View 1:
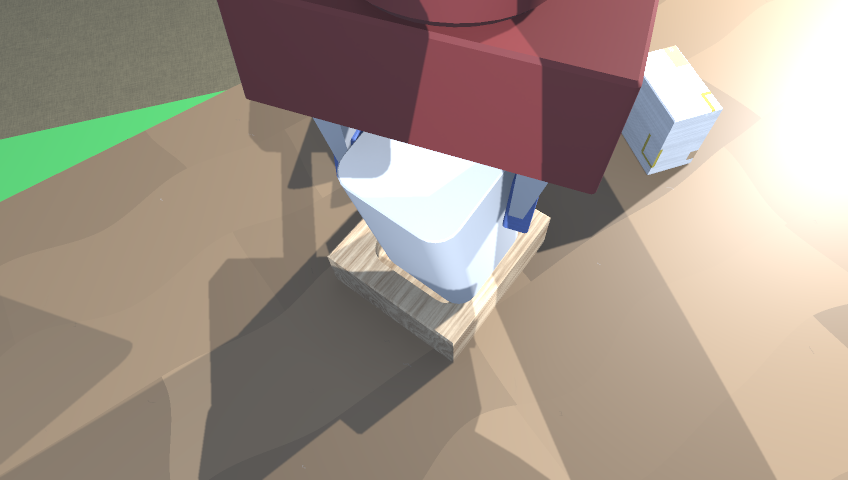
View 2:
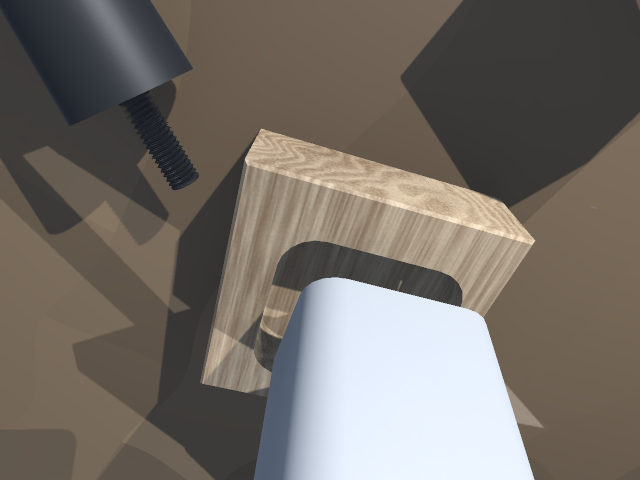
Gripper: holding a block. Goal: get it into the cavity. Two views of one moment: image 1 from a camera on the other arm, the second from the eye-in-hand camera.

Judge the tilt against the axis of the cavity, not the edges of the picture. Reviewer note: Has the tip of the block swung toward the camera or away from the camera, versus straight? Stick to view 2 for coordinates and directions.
The tip has swung 9.7° toward the camera.

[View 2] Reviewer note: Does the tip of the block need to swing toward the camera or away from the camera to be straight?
The tip needs to swing 9.7° away from the camera.

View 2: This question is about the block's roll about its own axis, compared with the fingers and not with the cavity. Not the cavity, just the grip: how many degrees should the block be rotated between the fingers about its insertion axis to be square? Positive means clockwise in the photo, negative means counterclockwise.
-17.9°

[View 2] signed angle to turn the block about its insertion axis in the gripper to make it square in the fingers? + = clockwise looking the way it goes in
-17.9°

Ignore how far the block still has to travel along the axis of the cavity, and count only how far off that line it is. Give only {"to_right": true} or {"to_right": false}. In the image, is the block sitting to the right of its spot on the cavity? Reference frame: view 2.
{"to_right": true}

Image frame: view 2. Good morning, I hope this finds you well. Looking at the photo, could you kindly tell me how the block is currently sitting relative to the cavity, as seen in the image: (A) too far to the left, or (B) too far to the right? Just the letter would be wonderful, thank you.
B

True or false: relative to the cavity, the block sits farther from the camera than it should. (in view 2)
True

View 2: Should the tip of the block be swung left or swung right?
It should be swung left.

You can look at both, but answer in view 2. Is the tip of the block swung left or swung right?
It's swung right.

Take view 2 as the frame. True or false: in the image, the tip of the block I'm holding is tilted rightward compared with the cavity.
True
